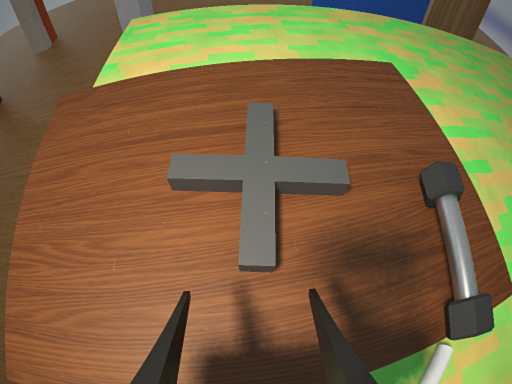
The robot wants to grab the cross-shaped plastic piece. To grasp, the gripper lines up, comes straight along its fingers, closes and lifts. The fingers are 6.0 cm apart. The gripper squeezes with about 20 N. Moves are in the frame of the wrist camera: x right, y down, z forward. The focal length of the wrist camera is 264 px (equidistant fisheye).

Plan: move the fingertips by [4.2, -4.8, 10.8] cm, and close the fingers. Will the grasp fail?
Yes.
